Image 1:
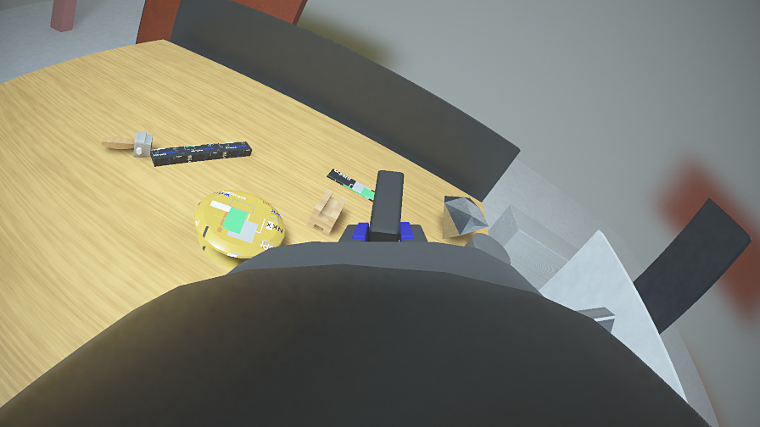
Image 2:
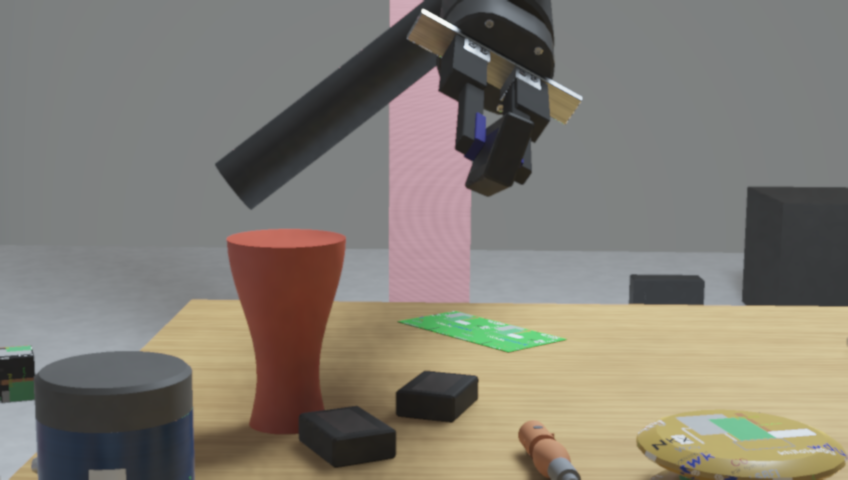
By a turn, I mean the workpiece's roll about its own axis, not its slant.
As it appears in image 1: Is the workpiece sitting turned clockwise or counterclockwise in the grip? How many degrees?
5 degrees clockwise
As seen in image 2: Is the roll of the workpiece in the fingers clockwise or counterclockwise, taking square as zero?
counterclockwise
